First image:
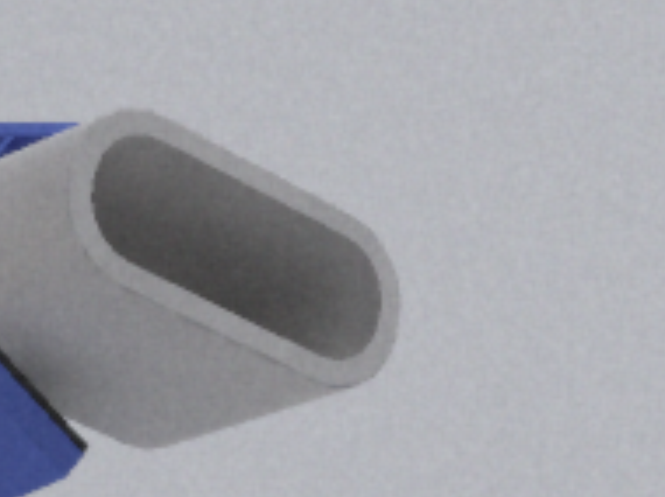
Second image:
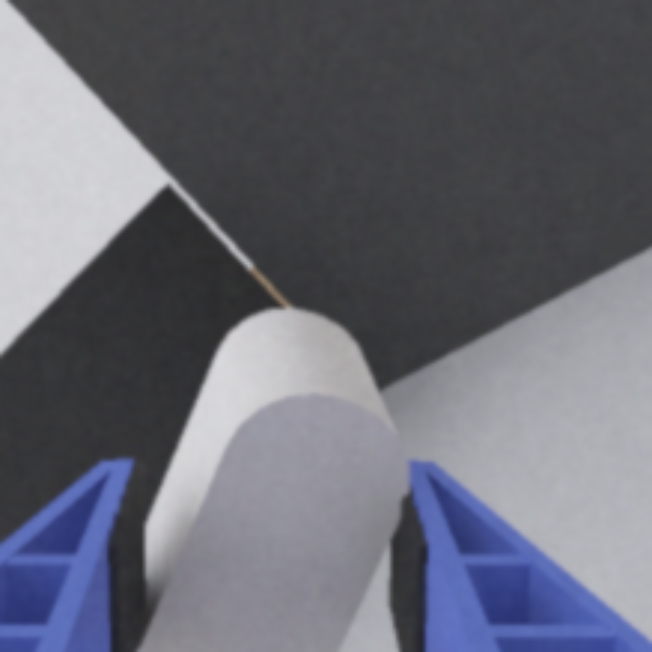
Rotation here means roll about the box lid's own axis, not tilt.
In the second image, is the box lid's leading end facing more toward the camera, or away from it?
Away
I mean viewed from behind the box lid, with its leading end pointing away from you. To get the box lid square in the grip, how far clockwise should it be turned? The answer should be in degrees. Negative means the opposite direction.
-22
